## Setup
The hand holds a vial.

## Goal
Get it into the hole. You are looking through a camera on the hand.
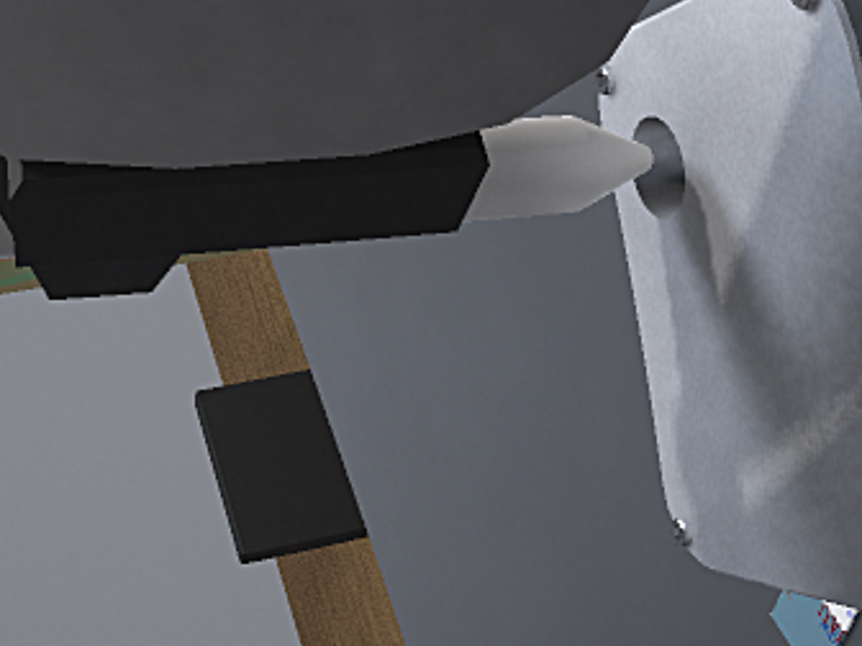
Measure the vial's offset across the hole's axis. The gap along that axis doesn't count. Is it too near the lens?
Yes
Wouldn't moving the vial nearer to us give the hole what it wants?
No
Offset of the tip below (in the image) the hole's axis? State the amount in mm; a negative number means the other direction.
-2
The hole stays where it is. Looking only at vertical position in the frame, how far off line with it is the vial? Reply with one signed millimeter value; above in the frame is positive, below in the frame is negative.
+2 mm
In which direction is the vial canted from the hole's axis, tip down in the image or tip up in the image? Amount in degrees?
Down, 5.2°
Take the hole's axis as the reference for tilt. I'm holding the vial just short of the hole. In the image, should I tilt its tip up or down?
Up
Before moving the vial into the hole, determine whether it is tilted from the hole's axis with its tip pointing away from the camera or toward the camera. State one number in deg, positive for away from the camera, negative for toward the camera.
-2.8
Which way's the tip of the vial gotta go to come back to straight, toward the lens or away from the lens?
Away
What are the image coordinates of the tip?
x=647, y=158
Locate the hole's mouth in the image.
x=657, y=168
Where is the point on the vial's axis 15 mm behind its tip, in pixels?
x=546, y=165
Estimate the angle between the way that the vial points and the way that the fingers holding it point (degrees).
90.0°
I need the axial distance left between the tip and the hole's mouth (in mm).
4 mm
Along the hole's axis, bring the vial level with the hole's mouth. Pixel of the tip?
x=669, y=154
